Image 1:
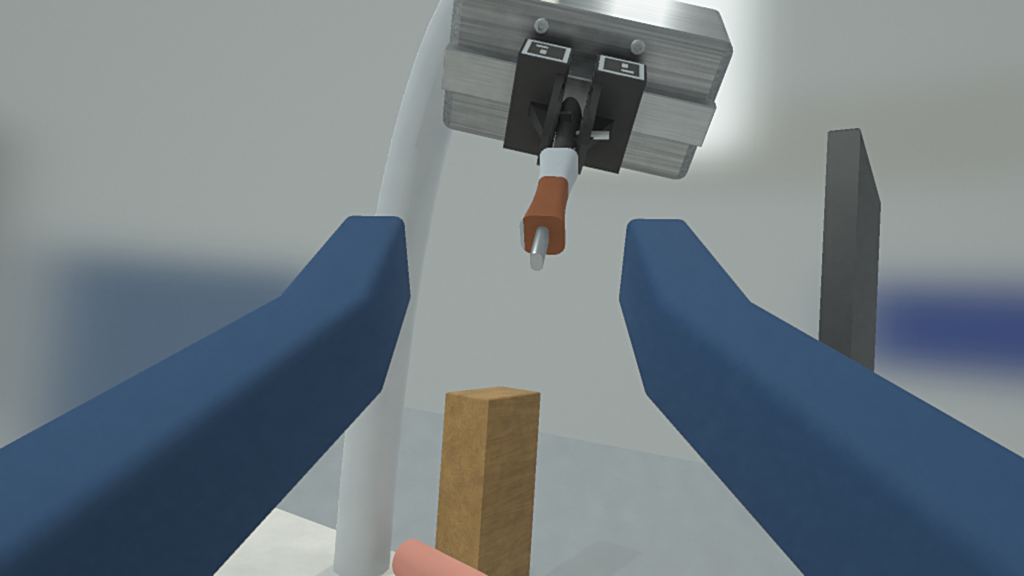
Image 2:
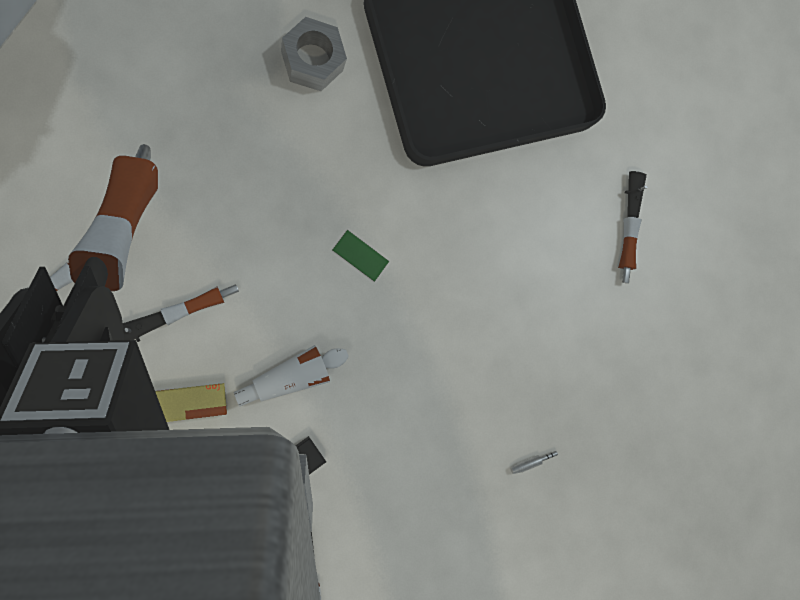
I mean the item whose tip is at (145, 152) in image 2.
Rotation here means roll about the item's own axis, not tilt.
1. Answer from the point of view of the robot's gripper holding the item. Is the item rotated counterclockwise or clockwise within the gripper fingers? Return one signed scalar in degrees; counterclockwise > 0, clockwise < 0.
-12
